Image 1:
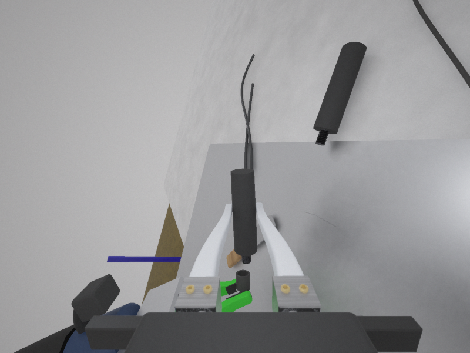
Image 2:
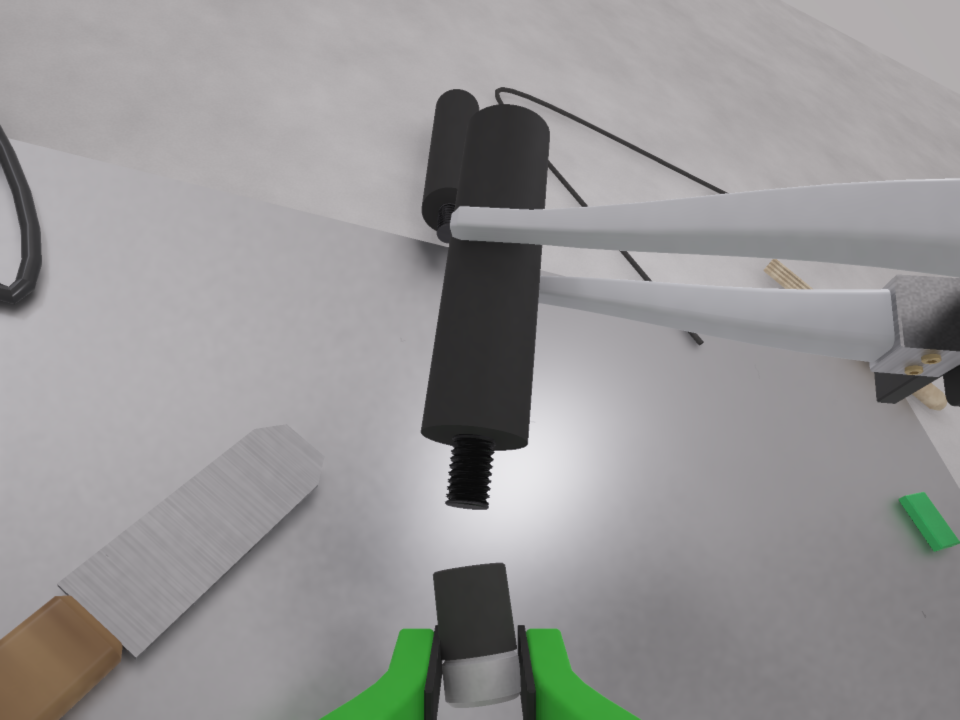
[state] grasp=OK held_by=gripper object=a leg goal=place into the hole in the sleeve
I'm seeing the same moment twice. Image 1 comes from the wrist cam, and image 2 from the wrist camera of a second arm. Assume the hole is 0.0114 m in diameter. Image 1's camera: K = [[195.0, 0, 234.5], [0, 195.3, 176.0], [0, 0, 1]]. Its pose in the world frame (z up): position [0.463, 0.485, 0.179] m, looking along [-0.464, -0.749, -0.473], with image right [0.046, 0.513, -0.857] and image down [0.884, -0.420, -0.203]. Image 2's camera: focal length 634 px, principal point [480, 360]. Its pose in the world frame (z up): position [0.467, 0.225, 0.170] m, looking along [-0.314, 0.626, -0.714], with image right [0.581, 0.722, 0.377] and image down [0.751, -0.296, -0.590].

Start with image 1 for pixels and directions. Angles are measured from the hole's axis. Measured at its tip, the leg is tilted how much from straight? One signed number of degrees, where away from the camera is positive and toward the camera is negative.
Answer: +14°

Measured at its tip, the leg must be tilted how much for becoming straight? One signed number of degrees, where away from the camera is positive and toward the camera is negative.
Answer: -14°

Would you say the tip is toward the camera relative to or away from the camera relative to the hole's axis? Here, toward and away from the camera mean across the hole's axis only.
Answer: toward

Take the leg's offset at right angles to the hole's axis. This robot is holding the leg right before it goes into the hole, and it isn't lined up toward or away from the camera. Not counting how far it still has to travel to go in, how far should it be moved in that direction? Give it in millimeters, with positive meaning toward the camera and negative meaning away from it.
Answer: -0.6 mm

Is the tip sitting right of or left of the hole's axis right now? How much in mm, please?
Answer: right, 4.2 mm

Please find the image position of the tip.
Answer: [246, 261]

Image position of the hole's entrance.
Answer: [242, 273]

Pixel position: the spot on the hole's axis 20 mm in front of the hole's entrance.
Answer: [242, 254]

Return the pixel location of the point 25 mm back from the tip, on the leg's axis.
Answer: [245, 240]

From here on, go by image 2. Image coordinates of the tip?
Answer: [466, 506]

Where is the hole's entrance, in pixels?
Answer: [468, 567]

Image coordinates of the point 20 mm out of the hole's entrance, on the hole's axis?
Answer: [457, 469]

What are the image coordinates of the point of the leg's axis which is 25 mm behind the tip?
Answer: [479, 395]

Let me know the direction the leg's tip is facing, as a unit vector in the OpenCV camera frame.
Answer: [-0.11, 0.94, -0.33]

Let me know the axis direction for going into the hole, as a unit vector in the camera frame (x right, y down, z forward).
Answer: [0.13, 0.92, -0.36]

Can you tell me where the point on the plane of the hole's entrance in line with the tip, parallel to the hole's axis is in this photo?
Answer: [474, 568]

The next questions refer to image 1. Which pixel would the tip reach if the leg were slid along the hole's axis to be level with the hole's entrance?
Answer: [246, 273]

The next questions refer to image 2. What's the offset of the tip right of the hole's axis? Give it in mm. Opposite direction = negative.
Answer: 1.1

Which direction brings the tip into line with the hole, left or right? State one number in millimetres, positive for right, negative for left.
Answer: -1.1
